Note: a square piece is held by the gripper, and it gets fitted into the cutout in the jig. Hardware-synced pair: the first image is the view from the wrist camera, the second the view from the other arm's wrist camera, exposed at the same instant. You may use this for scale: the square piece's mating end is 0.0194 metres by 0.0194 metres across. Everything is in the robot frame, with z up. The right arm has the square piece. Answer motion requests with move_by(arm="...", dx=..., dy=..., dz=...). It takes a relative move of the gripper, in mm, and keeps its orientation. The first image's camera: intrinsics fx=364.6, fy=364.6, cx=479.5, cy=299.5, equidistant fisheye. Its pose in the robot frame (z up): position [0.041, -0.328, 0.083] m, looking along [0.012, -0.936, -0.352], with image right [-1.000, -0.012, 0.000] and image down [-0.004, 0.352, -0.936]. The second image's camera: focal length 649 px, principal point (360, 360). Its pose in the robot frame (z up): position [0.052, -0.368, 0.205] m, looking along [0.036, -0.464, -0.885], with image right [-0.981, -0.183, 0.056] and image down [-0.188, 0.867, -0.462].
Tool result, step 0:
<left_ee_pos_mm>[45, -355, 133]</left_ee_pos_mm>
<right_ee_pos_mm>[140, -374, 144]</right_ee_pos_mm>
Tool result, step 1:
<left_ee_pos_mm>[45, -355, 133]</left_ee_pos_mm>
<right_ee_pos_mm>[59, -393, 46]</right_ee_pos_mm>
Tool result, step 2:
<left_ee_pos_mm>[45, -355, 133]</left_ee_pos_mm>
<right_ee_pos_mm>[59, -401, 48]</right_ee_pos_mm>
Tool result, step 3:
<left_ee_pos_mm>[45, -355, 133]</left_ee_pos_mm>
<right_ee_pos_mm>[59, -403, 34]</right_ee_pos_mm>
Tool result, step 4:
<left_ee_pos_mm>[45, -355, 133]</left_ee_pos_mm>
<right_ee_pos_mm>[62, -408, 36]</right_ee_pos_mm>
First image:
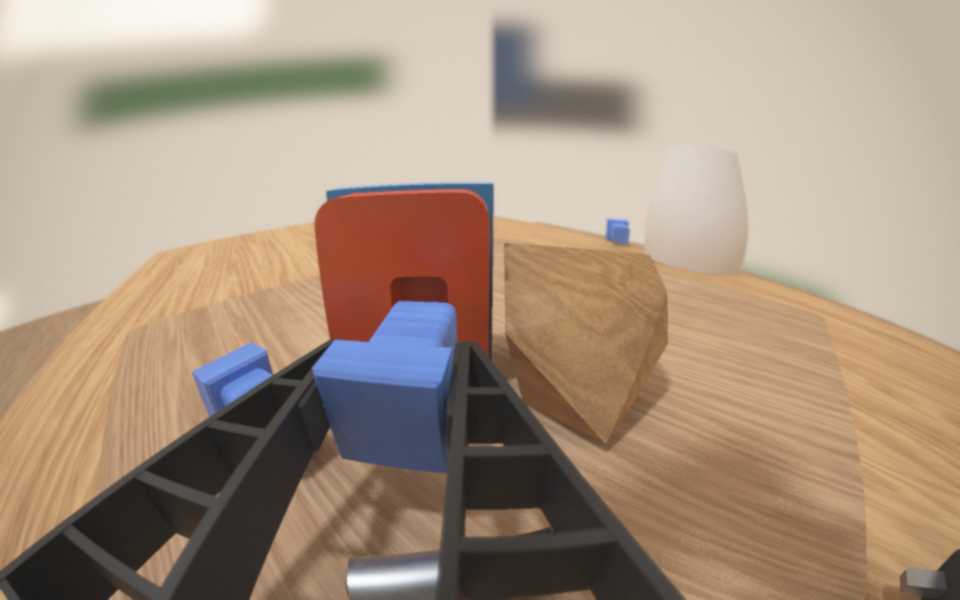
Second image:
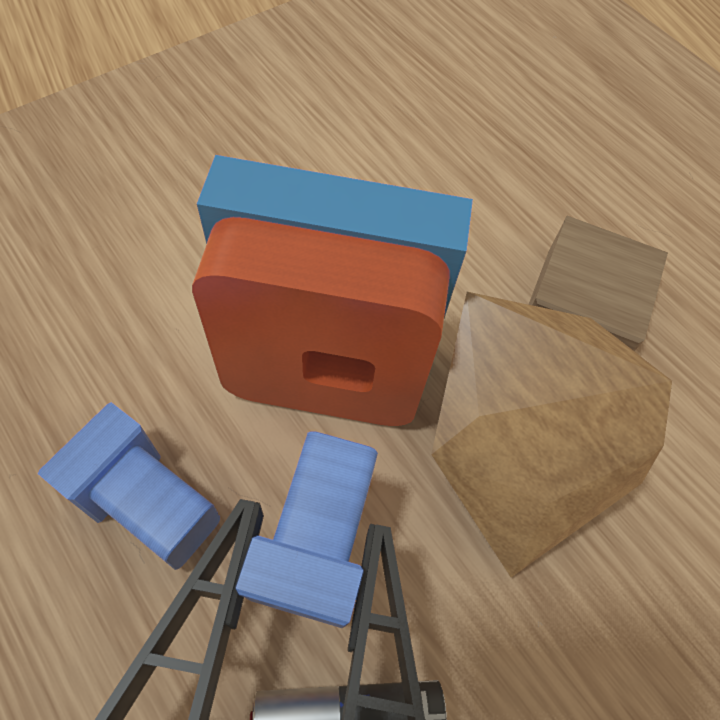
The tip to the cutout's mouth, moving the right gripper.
move_by(arm="right", dx=6, dy=-23, dz=0)
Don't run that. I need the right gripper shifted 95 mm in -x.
move_by(arm="right", dx=-95, dy=0, dz=0)
